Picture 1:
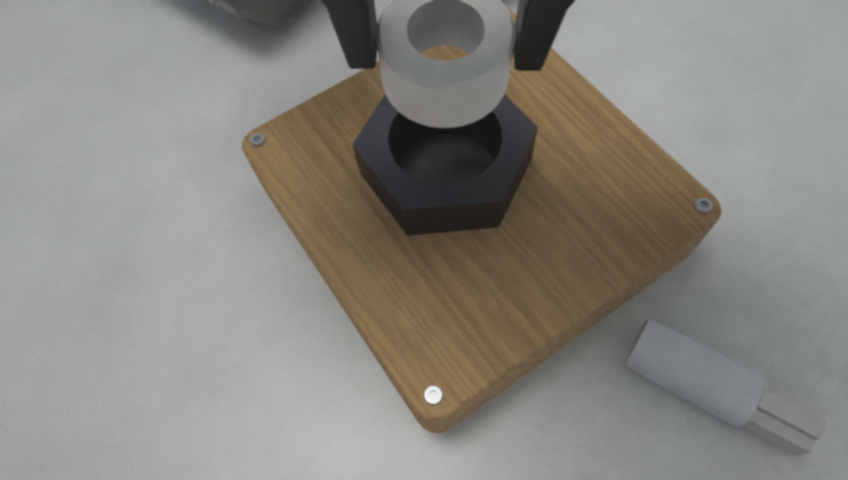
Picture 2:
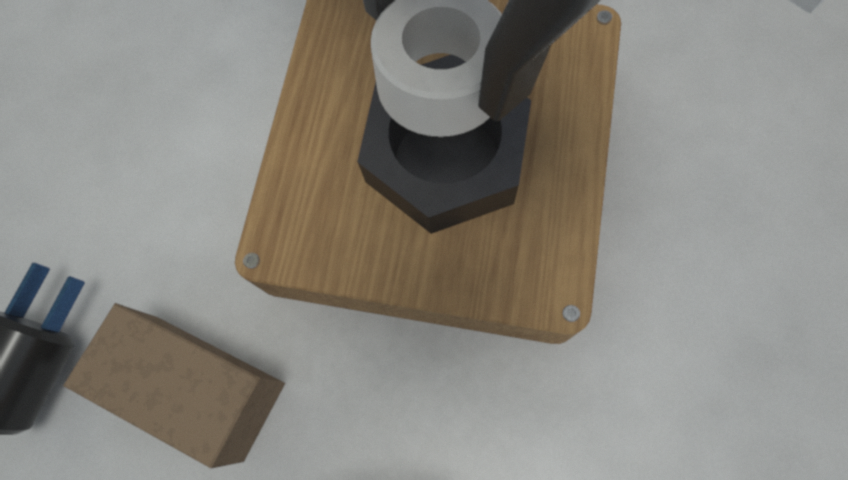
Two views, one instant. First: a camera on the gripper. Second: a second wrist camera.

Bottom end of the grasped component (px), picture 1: (444, 73)
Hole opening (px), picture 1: (444, 136)
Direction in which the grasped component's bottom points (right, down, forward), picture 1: [0.02, 0.37, 0.93]
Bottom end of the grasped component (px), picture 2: (440, 81)
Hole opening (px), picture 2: (444, 130)
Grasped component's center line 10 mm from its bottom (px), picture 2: (440, 52)
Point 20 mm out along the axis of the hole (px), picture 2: (442, 90)
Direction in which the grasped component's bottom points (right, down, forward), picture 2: [0.02, 0.37, 0.93]
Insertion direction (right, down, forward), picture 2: [0.06, 0.28, 0.96]
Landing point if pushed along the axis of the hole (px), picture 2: (443, 129)
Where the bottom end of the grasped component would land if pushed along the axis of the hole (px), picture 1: (446, 135)

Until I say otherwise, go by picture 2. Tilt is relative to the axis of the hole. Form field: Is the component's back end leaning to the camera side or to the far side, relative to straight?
The back end leans 5° to the far side.

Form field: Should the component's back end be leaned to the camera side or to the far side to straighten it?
The back end should be leaned 5° to the camera side.

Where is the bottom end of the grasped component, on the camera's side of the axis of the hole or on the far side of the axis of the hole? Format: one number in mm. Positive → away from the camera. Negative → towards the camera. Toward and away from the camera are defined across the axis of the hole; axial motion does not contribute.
0

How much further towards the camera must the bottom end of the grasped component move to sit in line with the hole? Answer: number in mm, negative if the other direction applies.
0

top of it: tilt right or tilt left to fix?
left

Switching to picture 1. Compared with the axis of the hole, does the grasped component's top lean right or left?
Right
